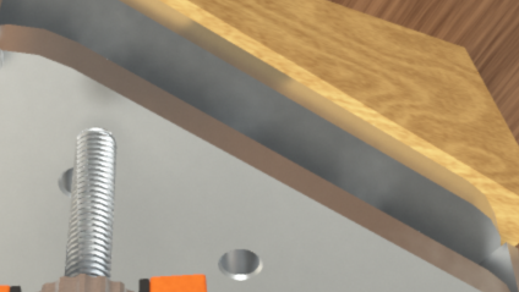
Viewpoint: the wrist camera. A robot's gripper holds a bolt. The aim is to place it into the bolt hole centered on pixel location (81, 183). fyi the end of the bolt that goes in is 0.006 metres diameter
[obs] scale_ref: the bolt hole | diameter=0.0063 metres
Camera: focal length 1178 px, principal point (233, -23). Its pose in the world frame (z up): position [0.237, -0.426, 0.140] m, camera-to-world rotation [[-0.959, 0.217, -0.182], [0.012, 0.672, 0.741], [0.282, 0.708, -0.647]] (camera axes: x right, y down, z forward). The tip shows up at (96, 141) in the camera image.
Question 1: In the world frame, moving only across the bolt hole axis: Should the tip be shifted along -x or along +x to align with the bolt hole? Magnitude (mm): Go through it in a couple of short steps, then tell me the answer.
Move right ≈ -1.2 mm, along [-0.93, 0.18, 0.32]
Move farther from the camera ≈ 14.8 mm, along [0.24, 0.96, 0.16]
x: -1.2 × -0.93 + 14.8 × 0.24 = 4.7 mm
Answer: +x, 4.7 mm

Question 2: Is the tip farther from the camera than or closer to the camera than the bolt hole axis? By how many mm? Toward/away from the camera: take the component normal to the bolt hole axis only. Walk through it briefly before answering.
Tip at (96, 141), bolt hole at (81, 183)
Gap along the axis ≈ 6.0 mm
Pushed straight in, it lands at (100, 114)
Its miss has a component of 71.6 px closer to the camera
Scale that way ≈ 4.84 px/mm
Offset = 71.6 / 4.84 = 14.8 mm
Answer: Closer, 14.8 mm

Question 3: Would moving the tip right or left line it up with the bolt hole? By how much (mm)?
Left, 1.2 mm

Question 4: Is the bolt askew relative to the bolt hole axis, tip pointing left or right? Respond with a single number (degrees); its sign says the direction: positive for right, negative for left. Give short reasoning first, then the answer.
Tip at (96, 141)
20 mm back along its center line: (89, 247)
If it were straight, that would be at (80, 247)
The difference has a component of 8.8 px right
At about 7.75 px/mm, that's 8.8 / 7.75 = 1.1 mm
Its tail end leans asin(1.1 / 20) = 3° that way, so its tip points left
Answer: -3

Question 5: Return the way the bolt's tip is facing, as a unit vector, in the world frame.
[-0.22, 0.22, -0.95]

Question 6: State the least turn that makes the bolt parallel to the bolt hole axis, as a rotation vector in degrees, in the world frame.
[0, 3, 1]

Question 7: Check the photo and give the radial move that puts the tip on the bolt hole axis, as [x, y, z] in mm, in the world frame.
[4.7, 13.9, 1.9]

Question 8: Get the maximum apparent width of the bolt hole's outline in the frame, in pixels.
41 px

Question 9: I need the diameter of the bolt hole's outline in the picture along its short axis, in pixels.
29 px

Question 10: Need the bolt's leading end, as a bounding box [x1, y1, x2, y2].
[76, 126, 116, 156]

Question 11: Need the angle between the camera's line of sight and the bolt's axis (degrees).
43°

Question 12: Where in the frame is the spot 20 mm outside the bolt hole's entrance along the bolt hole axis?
(65, 285)
